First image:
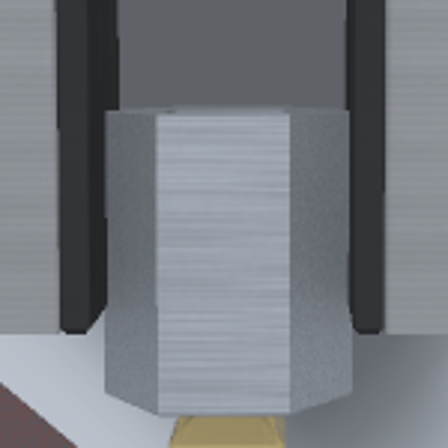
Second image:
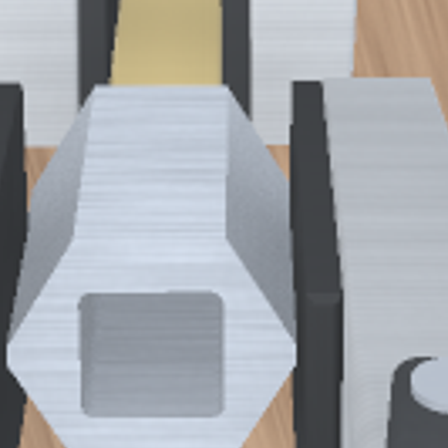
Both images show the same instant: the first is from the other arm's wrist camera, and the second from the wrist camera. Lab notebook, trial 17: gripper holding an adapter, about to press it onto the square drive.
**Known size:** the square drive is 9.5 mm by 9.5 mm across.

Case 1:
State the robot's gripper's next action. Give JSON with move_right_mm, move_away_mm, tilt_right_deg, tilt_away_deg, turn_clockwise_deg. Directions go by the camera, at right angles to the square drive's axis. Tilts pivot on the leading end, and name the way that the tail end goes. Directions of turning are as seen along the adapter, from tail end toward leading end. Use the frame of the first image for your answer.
{"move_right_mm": 0.0, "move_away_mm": 0.0, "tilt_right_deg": 0, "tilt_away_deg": 0, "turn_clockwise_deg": 0}
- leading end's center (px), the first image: (228, 395)
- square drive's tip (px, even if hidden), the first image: (228, 408)
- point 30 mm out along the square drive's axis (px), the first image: (227, 48)
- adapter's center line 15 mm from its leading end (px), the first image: (228, 216)
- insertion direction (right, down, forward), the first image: [0.00, 1.00, 0.09]
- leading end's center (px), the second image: (162, 186)
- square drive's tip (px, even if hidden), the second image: (163, 179)
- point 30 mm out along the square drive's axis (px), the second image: (149, 399)
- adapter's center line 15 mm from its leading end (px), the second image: (156, 287)
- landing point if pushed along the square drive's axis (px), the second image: (163, 179)
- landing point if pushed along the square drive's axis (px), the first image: (228, 408)
